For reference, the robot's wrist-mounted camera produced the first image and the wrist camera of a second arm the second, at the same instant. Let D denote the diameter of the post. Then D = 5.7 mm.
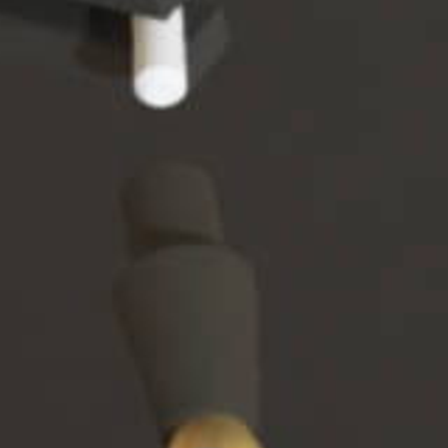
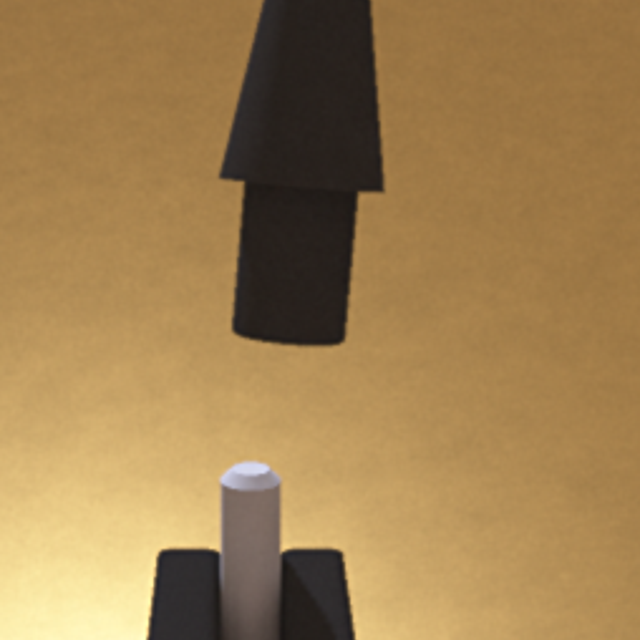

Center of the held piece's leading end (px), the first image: [164, 192]
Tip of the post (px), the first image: [160, 92]
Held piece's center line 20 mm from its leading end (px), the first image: [191, 341]
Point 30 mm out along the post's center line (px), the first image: [169, 291]
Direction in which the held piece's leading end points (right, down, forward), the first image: [-0.17, -0.74, 0.65]
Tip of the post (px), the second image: [250, 468]
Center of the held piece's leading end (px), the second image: [288, 337]
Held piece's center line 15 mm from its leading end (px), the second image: [302, 172]
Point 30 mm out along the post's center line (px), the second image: [251, 145]
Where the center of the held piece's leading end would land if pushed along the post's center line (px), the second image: [287, 470]
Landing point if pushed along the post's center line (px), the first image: [161, 115]
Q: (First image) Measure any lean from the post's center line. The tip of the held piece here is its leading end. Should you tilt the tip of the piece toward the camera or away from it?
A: away
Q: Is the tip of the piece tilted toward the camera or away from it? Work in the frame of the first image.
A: toward
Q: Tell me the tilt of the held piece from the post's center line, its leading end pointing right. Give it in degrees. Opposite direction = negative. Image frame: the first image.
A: -6.0
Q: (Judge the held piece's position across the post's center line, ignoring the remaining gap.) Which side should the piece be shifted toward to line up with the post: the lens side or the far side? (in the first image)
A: the lens side
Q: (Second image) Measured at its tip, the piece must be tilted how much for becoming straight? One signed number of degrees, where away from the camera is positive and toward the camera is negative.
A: +5.5°
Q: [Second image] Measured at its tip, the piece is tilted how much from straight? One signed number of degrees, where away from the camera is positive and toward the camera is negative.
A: -5.5°
